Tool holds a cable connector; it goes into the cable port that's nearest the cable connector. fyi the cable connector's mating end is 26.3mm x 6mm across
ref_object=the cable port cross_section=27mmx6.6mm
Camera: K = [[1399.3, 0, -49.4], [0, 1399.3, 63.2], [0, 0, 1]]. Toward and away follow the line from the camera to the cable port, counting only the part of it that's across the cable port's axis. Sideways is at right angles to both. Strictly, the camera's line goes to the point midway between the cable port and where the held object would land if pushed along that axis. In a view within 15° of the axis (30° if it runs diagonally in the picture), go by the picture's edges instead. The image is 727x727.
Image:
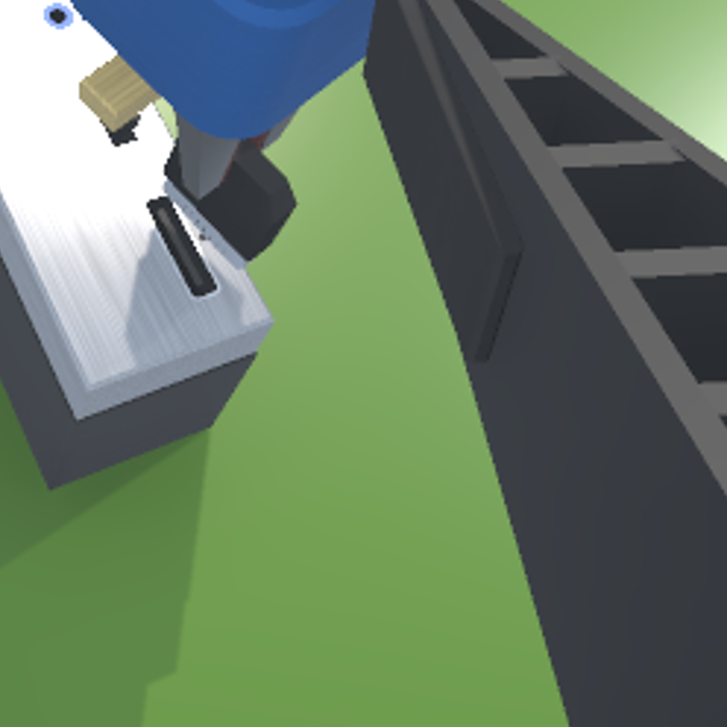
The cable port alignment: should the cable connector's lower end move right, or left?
left
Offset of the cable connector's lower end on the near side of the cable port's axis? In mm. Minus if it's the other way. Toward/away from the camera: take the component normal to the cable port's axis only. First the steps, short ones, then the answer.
Bottom at [207, 223], cable port at [180, 245]
Gap along the axis ≈ 7.8 mm
Pushed straight in, it lands at [200, 238]
Its miss has a component of 14.9 px to the far side
Scale that way ≈ 3.68 px/mm
Offset = 14.9 / 3.68 = 4.0 mm
Answer: -4.0
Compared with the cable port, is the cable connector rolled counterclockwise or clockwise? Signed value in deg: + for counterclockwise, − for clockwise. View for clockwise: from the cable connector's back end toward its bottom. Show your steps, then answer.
Across its bottom, its midline runs from [169, 182] to [247, 265]
Matched to the cable port, that would run from [182, 175] to [233, 272]
So it's rolled about 17° counterclockwise
Answer: 17
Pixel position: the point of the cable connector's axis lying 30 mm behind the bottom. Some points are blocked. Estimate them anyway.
[239, 164]
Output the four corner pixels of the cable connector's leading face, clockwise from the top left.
[159, 189], [178, 175], [256, 257], [237, 272]
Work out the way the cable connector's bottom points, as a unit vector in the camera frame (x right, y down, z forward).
[-0.07, 0.52, 0.85]
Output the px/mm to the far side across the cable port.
3.7
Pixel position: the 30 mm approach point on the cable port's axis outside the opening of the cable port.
[207, 184]
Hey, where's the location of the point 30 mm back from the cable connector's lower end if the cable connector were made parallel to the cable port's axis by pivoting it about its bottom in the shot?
[236, 159]
